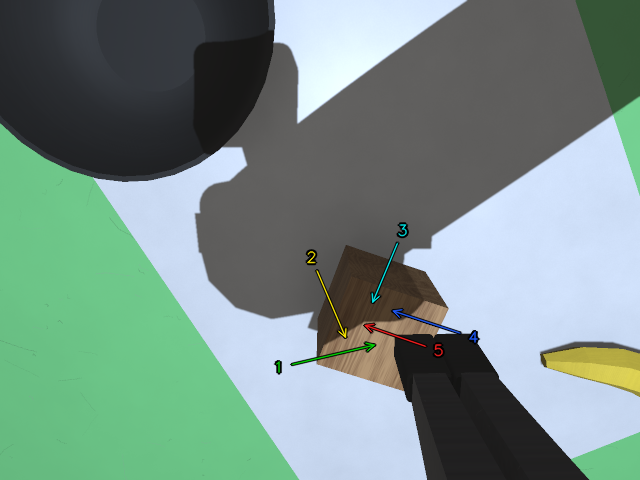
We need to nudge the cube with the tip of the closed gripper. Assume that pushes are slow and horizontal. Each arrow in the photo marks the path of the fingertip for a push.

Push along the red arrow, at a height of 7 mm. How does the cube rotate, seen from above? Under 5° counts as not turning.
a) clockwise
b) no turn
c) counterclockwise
a
